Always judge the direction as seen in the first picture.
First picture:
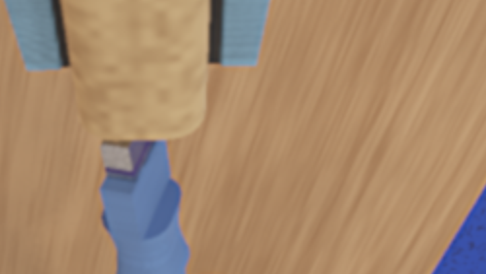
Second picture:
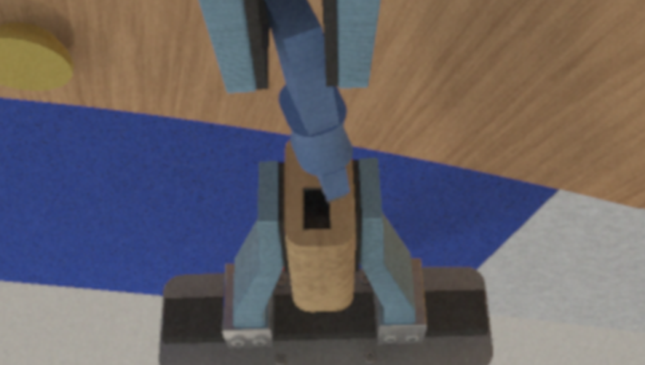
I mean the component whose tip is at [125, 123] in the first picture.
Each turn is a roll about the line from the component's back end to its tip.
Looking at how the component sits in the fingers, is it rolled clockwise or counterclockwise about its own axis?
Clockwise
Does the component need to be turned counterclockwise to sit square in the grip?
Yes
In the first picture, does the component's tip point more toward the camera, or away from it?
Toward
